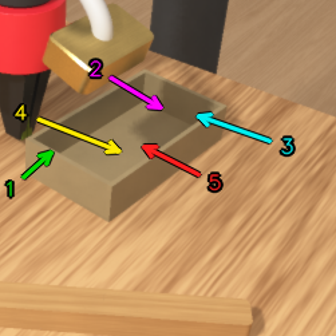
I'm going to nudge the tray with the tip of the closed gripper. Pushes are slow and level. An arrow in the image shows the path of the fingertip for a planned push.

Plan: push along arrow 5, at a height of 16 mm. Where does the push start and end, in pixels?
From (198, 174) to (144, 146)

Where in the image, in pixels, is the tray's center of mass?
(127, 144)

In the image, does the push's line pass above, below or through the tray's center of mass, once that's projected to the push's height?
Through it

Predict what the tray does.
It slides along with almost no turn.
